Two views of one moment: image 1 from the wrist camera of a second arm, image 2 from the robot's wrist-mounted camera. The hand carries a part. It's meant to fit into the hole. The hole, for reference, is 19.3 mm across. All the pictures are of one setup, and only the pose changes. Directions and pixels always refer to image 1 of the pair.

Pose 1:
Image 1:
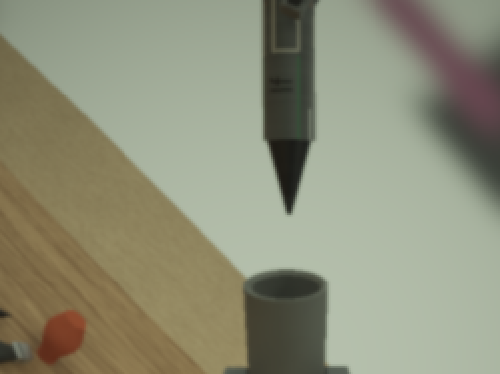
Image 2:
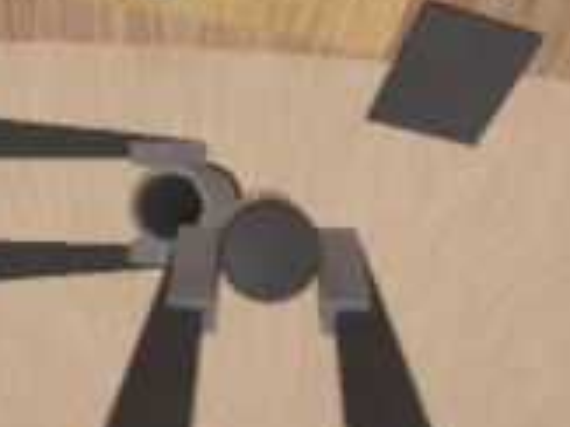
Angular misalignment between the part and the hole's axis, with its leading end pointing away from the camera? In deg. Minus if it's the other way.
-10
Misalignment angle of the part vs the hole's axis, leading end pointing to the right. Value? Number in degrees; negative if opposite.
-1
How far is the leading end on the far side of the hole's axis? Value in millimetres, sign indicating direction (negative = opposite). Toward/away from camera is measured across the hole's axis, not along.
30.0

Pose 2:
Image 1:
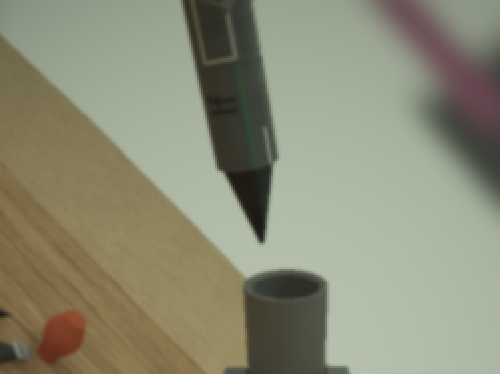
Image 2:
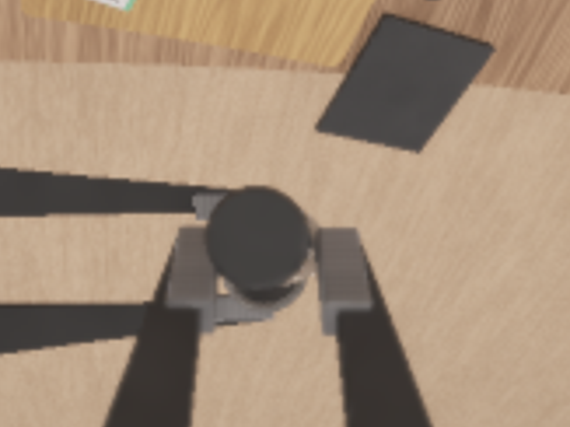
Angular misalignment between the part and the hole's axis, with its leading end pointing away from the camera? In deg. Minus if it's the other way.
7
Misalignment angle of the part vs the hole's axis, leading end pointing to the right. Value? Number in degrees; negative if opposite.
7
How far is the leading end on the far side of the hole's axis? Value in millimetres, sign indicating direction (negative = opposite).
9.0

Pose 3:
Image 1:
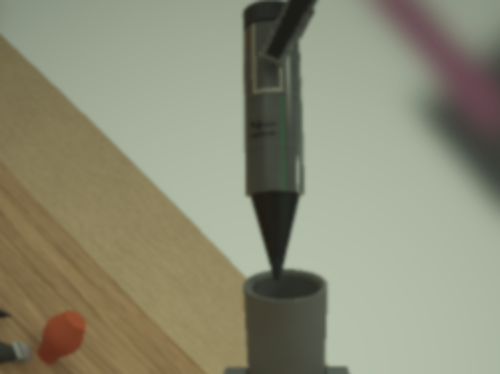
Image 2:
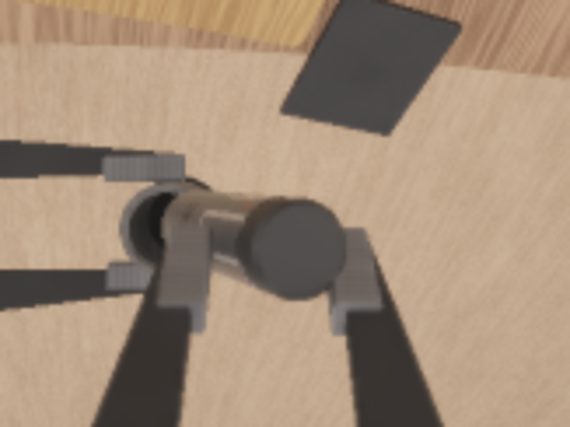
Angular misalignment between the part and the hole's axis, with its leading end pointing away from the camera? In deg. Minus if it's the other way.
-20
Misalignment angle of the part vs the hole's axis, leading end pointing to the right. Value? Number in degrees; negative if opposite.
0
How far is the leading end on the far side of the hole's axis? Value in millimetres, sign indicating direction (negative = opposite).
1.8
